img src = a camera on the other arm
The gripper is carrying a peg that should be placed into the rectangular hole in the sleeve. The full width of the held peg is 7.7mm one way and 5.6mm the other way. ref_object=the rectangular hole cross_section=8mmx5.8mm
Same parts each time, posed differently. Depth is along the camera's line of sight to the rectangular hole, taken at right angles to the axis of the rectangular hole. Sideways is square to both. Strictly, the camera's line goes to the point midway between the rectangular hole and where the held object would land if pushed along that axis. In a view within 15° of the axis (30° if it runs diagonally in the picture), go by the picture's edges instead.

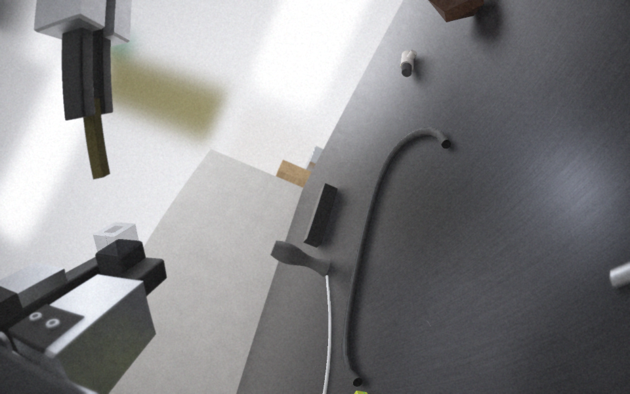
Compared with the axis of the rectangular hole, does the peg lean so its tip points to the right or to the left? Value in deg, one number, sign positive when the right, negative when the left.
4
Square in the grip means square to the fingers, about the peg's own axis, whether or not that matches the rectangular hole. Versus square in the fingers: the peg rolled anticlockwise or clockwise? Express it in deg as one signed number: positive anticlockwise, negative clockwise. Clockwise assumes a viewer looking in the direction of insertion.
0

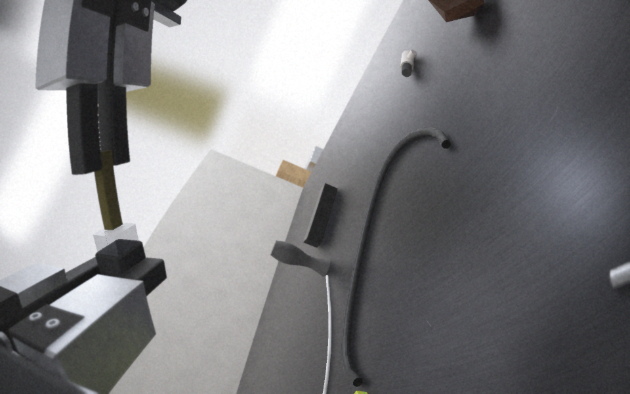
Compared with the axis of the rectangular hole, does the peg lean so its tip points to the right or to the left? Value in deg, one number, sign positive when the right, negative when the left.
0

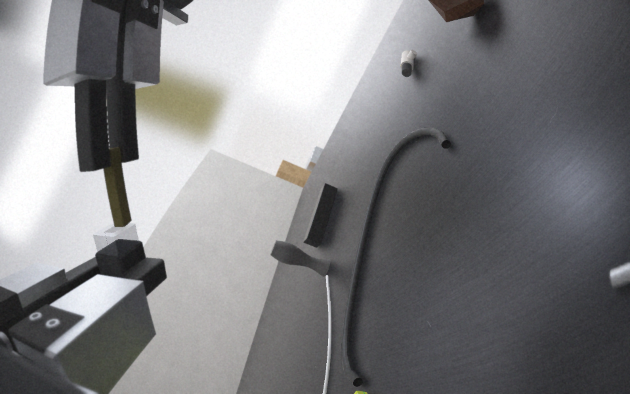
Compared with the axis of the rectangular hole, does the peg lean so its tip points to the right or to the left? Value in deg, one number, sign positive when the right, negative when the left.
1

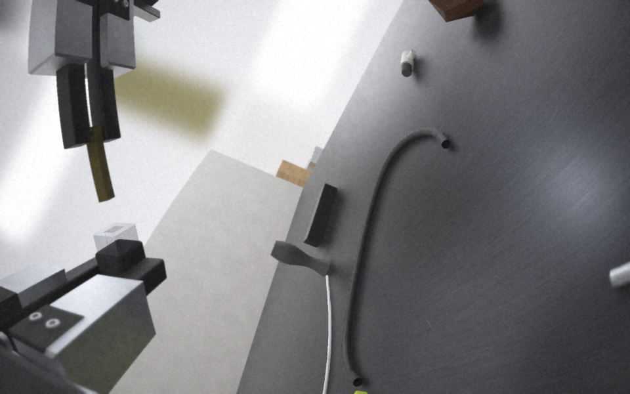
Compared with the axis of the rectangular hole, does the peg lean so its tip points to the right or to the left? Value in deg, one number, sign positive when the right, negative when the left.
5

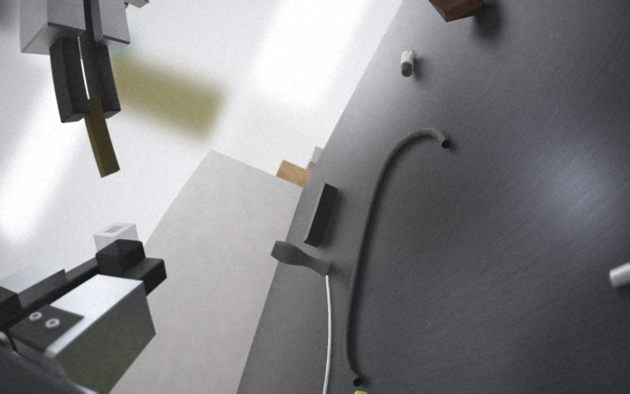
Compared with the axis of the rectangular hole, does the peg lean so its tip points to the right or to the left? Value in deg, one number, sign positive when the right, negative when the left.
12
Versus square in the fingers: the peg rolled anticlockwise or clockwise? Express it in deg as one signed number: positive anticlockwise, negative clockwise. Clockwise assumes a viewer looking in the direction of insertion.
-20

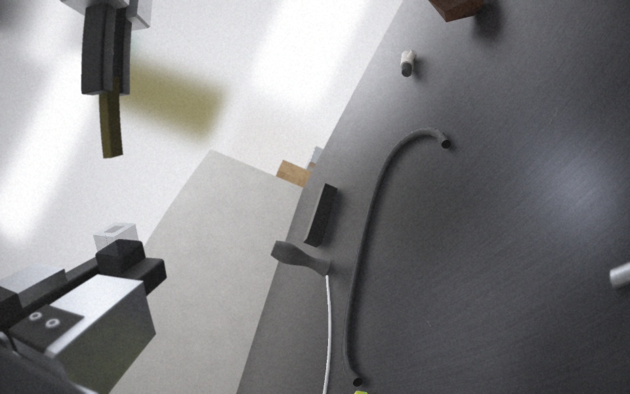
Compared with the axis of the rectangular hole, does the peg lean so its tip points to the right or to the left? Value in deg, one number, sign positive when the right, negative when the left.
1
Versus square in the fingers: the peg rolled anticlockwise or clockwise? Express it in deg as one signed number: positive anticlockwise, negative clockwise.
-18

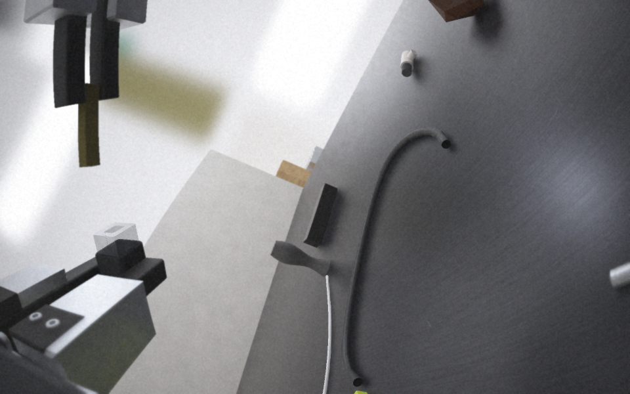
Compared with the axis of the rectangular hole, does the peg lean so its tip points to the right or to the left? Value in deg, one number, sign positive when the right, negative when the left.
-3
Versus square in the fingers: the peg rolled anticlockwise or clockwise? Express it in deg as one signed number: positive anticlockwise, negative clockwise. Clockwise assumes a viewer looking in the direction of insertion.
1

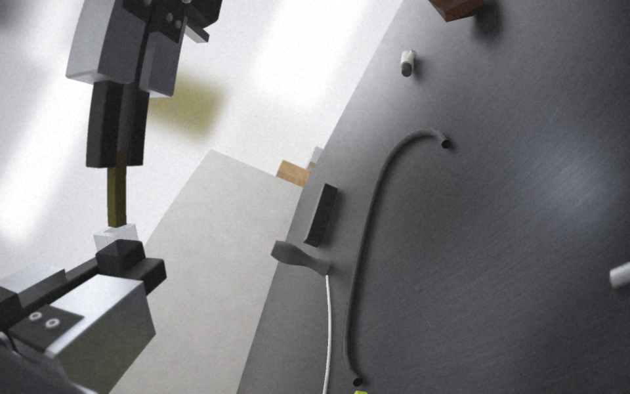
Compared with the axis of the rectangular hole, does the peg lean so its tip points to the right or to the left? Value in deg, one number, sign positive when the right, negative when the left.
-10
